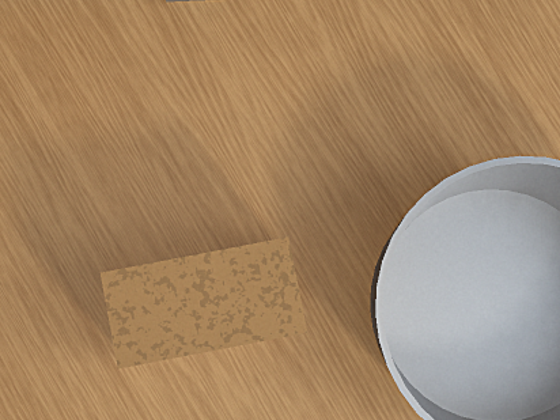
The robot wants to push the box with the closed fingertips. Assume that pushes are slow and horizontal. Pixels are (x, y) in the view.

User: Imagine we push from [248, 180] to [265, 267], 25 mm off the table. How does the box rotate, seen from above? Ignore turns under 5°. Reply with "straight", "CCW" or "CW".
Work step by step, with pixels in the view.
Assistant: In the view, it goes mostly down.
The center of mass is at [201, 300].
The push's line passes right of the center of mass.
Pushing down, right of the center of mass, turns it clockwise.
Answer: CW
